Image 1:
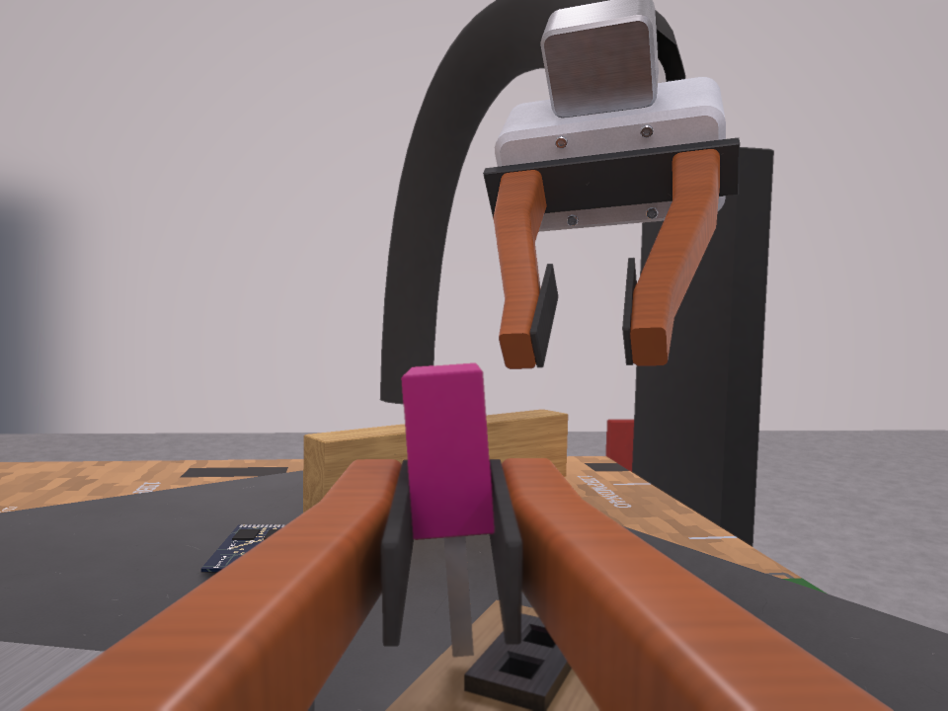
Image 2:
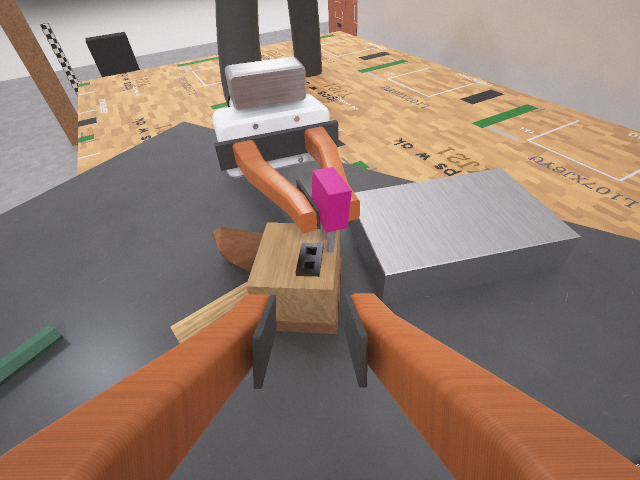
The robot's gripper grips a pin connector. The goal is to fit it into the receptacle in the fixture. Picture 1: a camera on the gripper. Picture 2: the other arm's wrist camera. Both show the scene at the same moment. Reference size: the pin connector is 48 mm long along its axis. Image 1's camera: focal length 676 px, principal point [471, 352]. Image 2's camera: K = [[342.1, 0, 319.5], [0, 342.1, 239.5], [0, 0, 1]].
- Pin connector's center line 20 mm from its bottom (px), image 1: [454, 525]
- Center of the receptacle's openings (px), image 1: [530, 649]
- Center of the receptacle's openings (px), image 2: [309, 257]
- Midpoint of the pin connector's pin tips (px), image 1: [462, 635]
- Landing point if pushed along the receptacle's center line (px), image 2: [326, 248]
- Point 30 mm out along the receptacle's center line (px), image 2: [305, 220]
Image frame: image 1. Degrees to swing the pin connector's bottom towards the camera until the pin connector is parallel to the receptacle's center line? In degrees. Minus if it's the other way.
-1
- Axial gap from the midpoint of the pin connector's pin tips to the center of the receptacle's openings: 4 mm
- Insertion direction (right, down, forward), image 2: [0.06, 0.73, 0.68]
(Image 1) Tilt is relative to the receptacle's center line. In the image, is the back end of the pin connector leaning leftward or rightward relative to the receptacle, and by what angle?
Leftward, 6°
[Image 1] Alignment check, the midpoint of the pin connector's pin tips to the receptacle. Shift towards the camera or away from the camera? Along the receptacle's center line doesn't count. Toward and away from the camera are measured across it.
Away
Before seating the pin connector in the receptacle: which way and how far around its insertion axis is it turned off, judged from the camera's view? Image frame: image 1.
counterclockwise 26°
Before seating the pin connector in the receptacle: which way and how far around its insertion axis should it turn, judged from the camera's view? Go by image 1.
clockwise 26°
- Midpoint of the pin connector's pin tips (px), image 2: [326, 244]
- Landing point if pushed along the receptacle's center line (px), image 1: [462, 656]
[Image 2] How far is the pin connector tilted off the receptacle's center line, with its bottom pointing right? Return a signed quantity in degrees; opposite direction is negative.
-6
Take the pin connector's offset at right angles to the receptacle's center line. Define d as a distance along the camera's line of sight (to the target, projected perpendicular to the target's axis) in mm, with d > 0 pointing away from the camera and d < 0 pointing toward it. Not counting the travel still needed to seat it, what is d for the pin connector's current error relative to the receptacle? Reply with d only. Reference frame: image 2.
6
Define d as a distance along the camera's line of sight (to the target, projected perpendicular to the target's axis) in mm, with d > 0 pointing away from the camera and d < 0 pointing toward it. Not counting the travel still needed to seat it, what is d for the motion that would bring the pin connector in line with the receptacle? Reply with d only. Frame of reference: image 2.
-6
